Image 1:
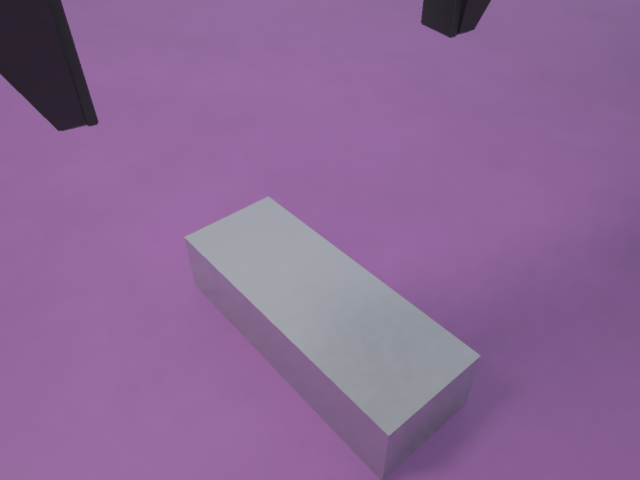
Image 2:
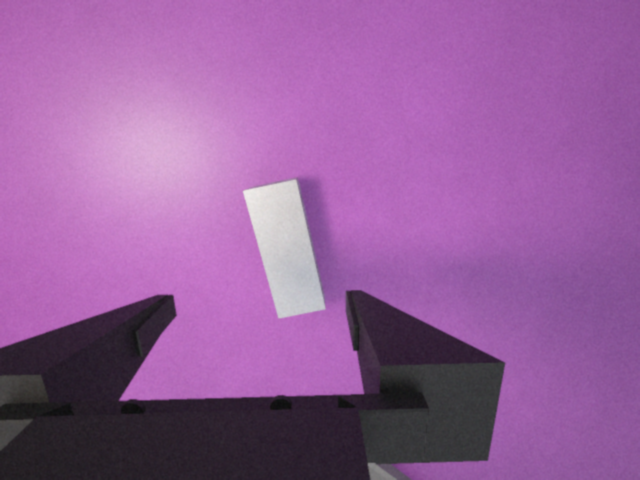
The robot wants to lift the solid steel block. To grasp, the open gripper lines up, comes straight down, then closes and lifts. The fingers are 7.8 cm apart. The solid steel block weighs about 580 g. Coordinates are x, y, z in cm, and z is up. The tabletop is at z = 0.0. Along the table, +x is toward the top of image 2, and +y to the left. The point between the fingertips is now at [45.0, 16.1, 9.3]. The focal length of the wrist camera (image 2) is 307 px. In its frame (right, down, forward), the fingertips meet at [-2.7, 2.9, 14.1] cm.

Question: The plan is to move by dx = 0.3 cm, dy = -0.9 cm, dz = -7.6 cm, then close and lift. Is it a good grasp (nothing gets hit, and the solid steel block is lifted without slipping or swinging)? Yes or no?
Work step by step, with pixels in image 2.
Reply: Open fingertips: [235, 247] and [347, 245]
Their height above the table: 1.7 cm
Way in: clear.
The fingers overlap it by 0.6 cm from their tips.
Width at the pads: 3.6 cm
Once gripped, the pads press on it about 10° from head-on.
Weight: about 580 g
Center of mass: [288, 248], 0.3 cm horizontally from the middle of where it's gripped
The pads can hold that.
Answer: Yes

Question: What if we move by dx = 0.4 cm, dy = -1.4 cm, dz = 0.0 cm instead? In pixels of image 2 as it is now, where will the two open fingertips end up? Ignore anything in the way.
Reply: [206, 295] and [377, 291]

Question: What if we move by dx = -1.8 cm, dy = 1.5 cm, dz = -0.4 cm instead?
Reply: [151, 335] and [312, 331]
